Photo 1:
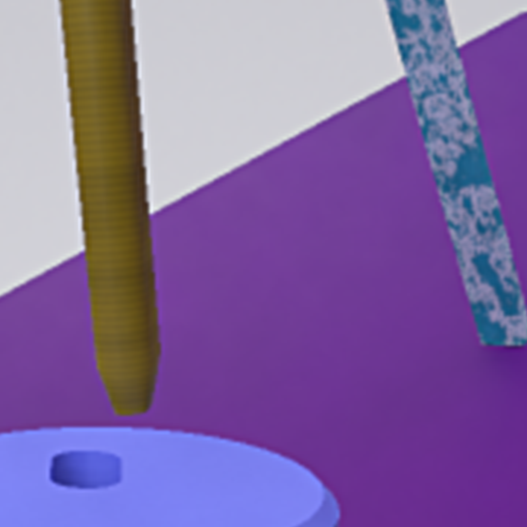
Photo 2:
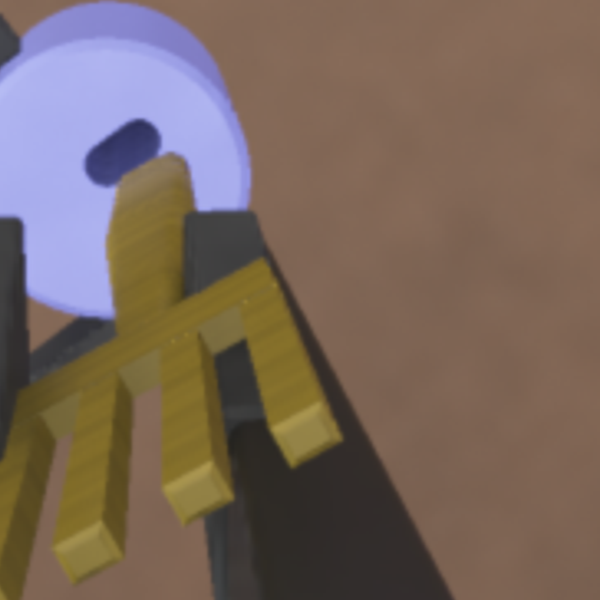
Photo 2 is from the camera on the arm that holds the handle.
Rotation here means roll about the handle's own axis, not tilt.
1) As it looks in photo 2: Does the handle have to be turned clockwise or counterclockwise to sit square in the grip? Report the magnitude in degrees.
Clockwise, 28°
